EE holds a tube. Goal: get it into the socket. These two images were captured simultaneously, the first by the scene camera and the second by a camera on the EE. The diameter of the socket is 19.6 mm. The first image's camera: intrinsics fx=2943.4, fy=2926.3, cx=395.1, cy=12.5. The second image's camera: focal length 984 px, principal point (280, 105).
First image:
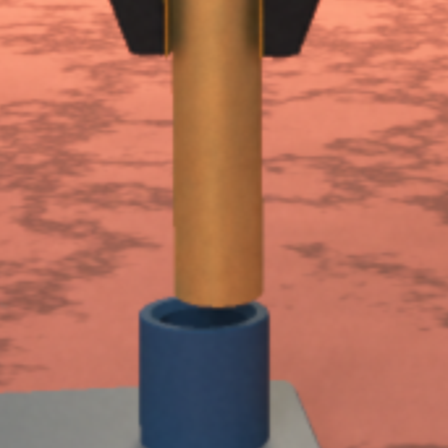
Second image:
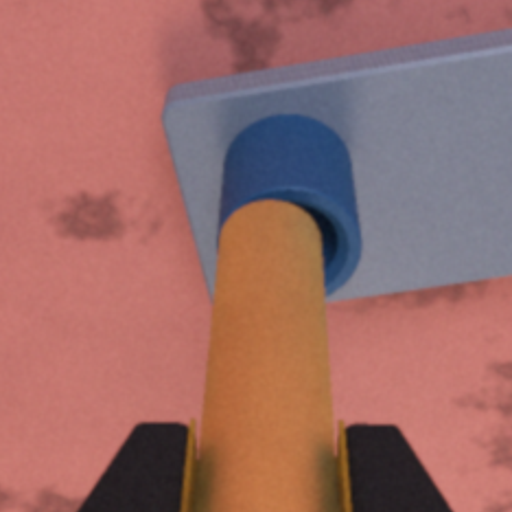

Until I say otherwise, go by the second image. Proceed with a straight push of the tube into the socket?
Not yet. Swing the tube's rear end 3° further from the camera, pivoting on its leading end. Move the tube 3.7 mm to the right and 5.9 mm further from the camera. Then slide it straight in.
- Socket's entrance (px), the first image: (203, 311)
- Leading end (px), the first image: (218, 291)
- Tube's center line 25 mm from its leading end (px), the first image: (217, 183)
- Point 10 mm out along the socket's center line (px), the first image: (203, 268)
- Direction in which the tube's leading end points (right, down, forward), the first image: [-0.01, 0.97, 0.24]
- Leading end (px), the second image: (270, 244)
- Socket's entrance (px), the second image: (289, 249)
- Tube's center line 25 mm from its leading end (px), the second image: (268, 328)
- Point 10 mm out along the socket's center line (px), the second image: (289, 281)
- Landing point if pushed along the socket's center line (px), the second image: (270, 224)
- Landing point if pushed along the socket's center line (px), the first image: (218, 319)
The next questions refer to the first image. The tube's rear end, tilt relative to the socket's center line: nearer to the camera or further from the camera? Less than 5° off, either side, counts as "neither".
neither
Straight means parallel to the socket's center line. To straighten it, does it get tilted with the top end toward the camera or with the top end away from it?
Top away
